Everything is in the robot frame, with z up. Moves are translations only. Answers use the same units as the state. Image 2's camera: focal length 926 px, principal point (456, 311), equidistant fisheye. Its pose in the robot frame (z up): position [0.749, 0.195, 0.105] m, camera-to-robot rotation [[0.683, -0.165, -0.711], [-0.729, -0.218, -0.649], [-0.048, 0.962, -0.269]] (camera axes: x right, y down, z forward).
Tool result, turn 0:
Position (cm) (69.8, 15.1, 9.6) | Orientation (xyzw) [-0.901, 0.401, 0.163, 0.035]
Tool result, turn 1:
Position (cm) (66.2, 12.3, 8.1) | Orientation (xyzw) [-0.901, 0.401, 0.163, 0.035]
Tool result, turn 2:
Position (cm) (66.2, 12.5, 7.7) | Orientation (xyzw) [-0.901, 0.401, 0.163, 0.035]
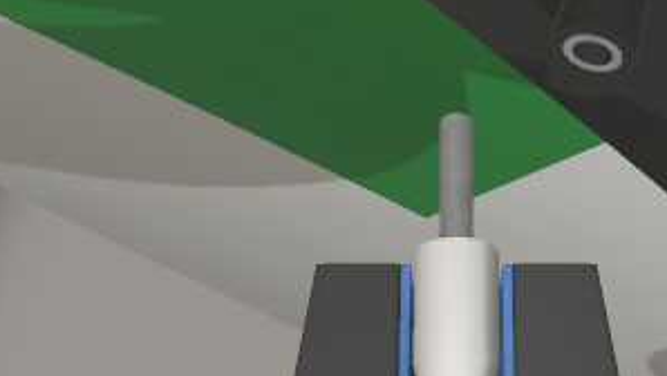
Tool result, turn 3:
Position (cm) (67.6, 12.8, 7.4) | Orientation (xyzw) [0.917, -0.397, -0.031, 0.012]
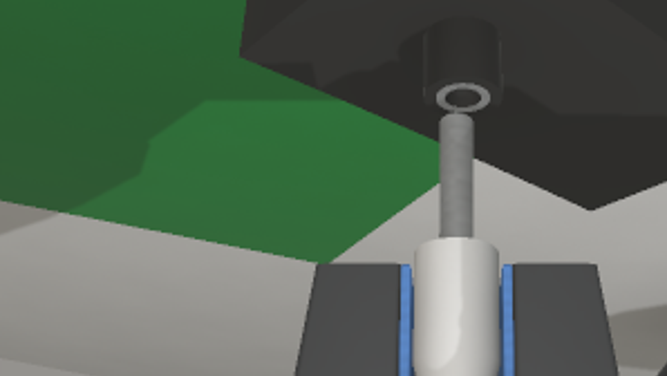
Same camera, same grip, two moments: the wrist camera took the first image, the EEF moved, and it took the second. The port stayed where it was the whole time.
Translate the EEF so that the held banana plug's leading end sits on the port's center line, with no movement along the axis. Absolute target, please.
(67.8, 12.8, 7.4)
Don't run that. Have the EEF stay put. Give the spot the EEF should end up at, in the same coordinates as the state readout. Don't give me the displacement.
(67.6, 12.8, 7.4)
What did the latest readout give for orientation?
[0.917, -0.397, -0.031, 0.012]
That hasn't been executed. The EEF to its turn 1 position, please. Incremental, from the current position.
(-1.4, -0.5, 0.7)
